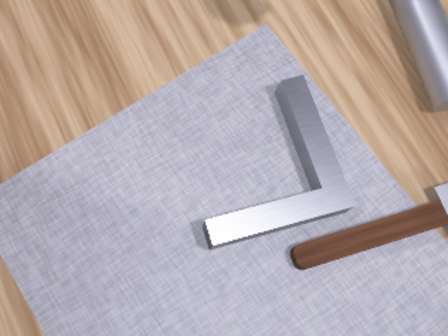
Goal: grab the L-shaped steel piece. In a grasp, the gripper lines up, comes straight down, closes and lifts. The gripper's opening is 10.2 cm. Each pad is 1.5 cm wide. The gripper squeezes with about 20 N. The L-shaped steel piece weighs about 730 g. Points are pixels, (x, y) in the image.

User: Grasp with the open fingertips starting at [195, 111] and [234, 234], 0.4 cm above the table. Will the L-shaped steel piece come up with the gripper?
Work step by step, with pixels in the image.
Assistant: Way in: a finger hits the L-shaped steel piece at [250, 227].
Answer: No
